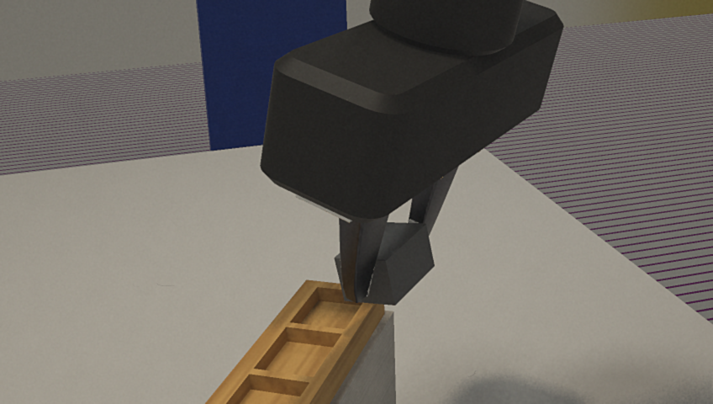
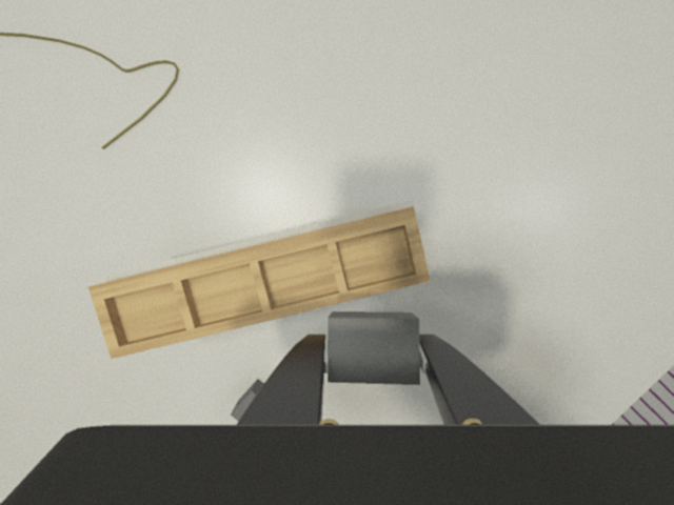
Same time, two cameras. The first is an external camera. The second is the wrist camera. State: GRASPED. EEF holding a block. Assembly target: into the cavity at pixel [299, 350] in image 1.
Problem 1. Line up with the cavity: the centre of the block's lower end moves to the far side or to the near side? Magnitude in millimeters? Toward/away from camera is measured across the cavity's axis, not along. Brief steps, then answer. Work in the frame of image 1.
Leading end at (390, 283), cavity at (299, 350)
Gap along the axis ≈ 22.2 mm
Pushed straight in, it lands at (391, 328)
Its miss has a component of 17.6 px to the far side
Scale that way ≈ 1.12 px/mm
Offset = 17.6 / 1.12 = 15.7 mm
Answer: 15.7 mm to the near side
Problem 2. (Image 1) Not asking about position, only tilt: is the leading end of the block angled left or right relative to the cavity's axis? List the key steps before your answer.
Leading end at (390, 283)
10 mm back along its center line: (385, 263)
If it were straight, that would be at (389, 263)
The difference has a component of 4.0 px left
At about 2.29 px/mm, that's 4.0 / 2.29 = 1.7 mm
Its rear end leans asin(1.7 / 10) = 10° that way, so its leading end points right
Answer: right
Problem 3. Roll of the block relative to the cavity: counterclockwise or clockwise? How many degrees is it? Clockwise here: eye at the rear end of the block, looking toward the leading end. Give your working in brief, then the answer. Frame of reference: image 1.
Across its leading end, its midline runs from (366, 282) to (414, 285)
Matched to the cavity, that would run from (364, 285) to (417, 282)
So it's rolled about 14° clockwise
Answer: 14° clockwise
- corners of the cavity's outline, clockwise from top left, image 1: (286, 326), (342, 333), (313, 376), (253, 368)
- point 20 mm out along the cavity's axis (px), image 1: (296, 309)
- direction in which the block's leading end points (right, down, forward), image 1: [0.21, 0.92, 0.34]
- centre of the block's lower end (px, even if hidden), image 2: (371, 339)
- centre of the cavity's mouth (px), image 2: (298, 277)
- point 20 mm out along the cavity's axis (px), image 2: (293, 284)
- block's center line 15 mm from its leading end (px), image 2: (372, 347)
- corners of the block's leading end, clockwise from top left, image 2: (333, 312), (409, 313), (410, 368), (333, 366)
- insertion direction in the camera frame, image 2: [-0.01, -0.09, 1.00]
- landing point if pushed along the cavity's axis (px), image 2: (366, 324)
